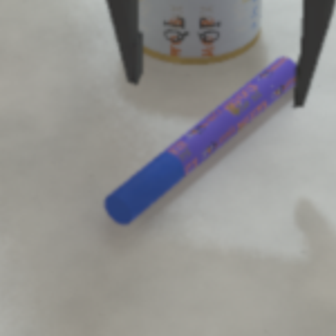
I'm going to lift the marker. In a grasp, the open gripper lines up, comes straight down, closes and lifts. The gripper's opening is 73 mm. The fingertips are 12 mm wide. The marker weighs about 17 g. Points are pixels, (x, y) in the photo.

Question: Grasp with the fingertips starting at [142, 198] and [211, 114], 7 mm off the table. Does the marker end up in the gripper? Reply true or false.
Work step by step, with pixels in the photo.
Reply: Way in: a finger hits the marker at [135, 181].
Answer: false
